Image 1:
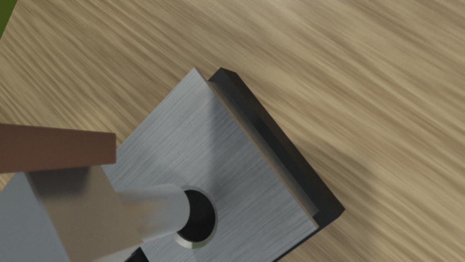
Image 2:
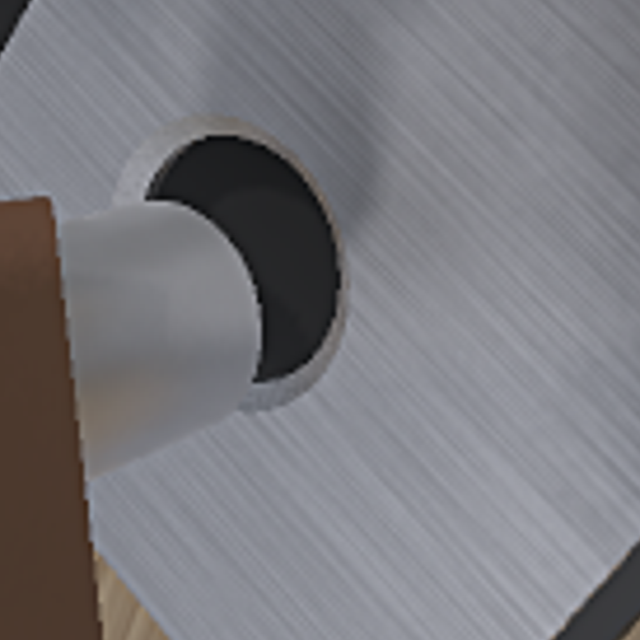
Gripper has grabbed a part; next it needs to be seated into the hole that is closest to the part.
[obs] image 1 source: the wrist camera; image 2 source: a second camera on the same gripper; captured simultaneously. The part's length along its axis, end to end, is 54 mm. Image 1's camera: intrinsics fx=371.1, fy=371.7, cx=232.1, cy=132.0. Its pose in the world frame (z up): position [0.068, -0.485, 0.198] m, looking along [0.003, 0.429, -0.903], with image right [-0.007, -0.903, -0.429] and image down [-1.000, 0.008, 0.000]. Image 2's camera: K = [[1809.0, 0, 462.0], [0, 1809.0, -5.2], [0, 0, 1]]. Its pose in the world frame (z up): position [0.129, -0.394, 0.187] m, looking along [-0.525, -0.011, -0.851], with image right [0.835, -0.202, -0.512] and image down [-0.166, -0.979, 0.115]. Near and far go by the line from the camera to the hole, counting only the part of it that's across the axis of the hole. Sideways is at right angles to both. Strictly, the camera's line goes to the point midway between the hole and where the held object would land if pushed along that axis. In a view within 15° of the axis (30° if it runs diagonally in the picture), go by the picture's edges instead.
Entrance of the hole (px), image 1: (190, 216)
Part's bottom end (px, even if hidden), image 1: (173, 206)
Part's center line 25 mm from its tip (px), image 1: (118, 220)
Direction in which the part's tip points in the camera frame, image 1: [0.47, 0.03, 0.88]
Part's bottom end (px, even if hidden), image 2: (183, 311)
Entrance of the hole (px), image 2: (223, 264)
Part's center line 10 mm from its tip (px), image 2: (85, 344)
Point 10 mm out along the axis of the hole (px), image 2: (136, 297)
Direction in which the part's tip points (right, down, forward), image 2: [0.50, -0.07, 0.86]
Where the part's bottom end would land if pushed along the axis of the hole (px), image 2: (286, 268)
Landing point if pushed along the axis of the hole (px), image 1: (192, 200)
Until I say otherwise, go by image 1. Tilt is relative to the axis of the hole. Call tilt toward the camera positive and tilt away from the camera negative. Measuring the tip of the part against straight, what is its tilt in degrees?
+1.9°
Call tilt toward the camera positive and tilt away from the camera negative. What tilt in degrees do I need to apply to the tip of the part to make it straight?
-1.9°
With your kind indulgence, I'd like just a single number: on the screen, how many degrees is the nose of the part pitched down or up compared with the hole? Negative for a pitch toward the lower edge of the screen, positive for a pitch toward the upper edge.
-2.3°
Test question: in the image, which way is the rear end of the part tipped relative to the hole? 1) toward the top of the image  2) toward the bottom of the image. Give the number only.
1
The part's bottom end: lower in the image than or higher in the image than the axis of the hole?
Higher
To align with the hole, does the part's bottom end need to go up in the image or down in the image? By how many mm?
5.2 mm down
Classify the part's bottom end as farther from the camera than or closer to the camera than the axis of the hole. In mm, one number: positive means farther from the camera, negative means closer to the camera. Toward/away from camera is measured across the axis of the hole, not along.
-2.9
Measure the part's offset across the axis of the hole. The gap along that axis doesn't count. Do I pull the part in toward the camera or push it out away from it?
Push it out away from the camera, 2.9 mm.
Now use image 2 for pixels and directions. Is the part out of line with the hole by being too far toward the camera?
Yes
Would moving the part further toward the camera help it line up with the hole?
No
